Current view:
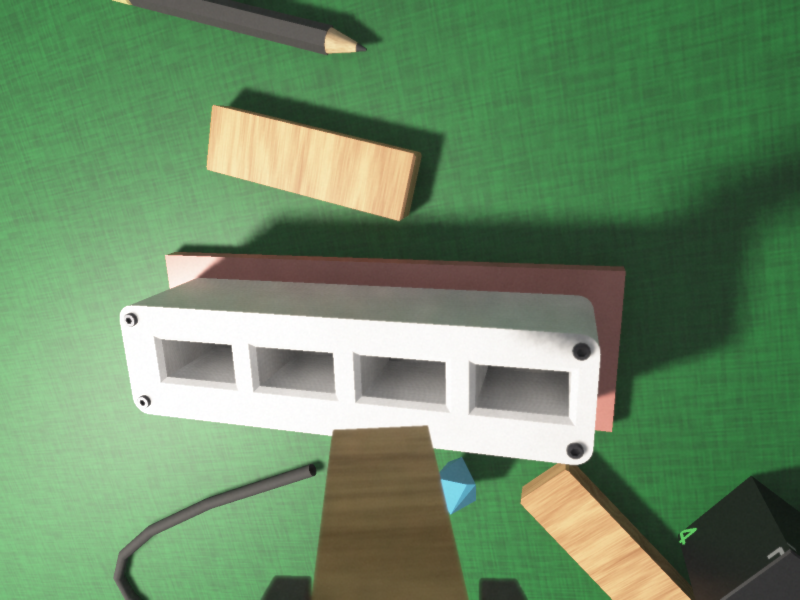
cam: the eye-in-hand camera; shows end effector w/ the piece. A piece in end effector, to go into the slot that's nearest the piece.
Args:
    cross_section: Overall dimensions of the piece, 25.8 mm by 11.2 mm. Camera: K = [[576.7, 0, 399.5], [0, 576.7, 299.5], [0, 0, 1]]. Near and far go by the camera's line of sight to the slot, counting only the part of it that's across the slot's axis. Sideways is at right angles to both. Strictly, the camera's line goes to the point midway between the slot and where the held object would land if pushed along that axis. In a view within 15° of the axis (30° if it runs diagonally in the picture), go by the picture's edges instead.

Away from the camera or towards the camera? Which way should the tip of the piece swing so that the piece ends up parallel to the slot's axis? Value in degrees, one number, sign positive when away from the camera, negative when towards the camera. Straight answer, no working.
-12
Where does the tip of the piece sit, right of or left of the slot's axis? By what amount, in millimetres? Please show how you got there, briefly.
Tip at (381, 444), slot at (401, 381)
Gap along the axis ≈ 40.8 mm
Pushed straight in, it lands at (416, 383)
Its miss has a component of 13.9 px right
Scale that way ≈ 2.95 px/mm
Offset = 13.9 / 2.95 = 4.7 mm
Final answer: 4.7 mm right
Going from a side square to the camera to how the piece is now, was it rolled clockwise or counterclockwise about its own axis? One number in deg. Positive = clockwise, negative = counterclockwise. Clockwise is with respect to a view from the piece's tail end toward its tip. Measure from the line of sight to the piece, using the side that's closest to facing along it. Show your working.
Across its tip, its midline runs from (337, 446) to (424, 442)
Square to the camera, that would run from (337, 447) to (424, 441)
So it's rolled about 1° clockwise
Final answer: 1
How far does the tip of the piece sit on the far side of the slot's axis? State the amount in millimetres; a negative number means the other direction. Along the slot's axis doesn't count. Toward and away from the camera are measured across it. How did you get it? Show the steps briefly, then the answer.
Tip at (381, 444), slot at (401, 381)
Gap along the axis ≈ 40.8 mm
Pushed straight in, it lands at (416, 383)
Its miss has a component of 7.2 px towards the camera
Scale that way ≈ 2.6 px/mm
Offset = 7.2 / 2.6 = 2.8 mm
Final answer: -2.8
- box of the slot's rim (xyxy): [357, 356, 445, 407]
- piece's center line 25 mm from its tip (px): (383, 496)
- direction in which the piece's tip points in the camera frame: [-0.06, -0.24, 0.97]
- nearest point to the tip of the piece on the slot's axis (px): (362, 442)
